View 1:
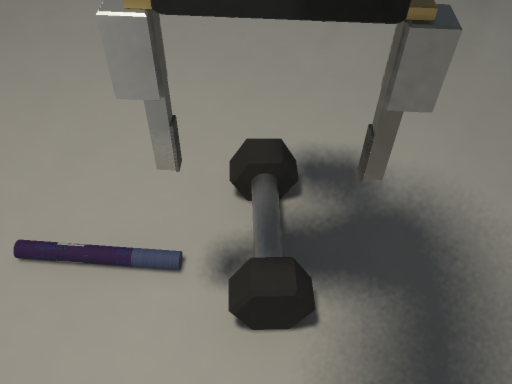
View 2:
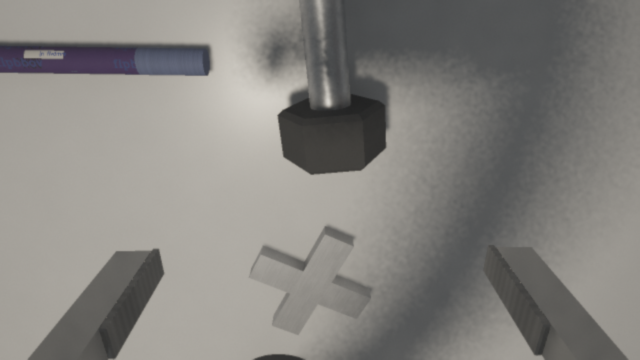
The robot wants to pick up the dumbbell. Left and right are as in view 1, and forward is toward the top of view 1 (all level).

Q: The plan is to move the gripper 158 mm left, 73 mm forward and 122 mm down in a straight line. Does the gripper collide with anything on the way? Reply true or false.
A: false
